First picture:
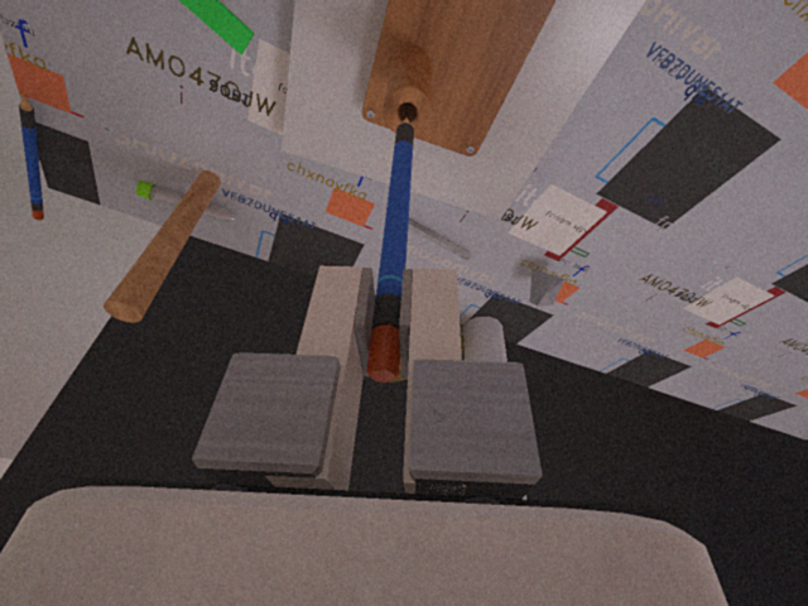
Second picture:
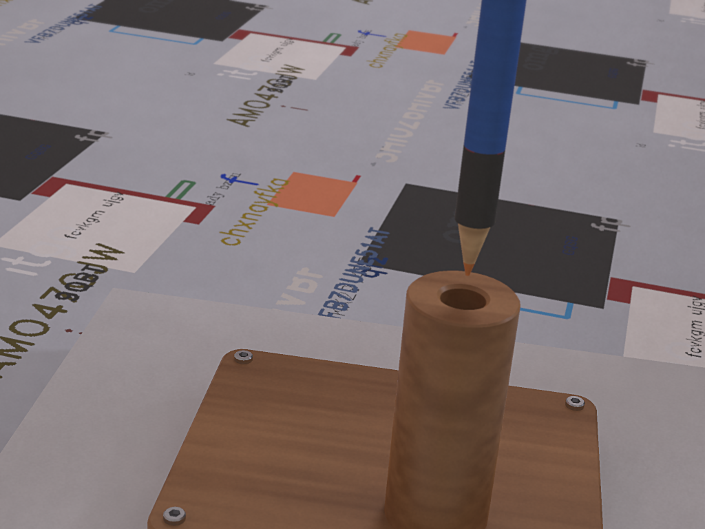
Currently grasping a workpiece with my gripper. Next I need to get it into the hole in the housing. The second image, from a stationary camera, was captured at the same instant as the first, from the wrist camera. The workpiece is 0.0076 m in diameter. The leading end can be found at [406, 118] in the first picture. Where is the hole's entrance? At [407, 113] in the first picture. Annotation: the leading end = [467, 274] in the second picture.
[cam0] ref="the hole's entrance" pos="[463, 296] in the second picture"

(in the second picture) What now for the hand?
It's lined up and straight, so guide it straight in.
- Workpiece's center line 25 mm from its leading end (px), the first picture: [403, 148]
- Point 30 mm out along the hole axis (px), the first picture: [404, 147]
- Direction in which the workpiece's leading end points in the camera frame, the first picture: [0.05, -0.77, 0.63]
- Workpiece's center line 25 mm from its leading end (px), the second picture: [483, 153]
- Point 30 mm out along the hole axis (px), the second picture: [481, 152]
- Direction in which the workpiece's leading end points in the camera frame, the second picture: [-0.07, 0.89, 0.46]
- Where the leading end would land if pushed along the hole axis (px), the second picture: [464, 297]
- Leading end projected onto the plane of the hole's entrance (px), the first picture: [406, 113]
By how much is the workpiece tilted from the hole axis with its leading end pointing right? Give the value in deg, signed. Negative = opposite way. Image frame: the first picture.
-0.1
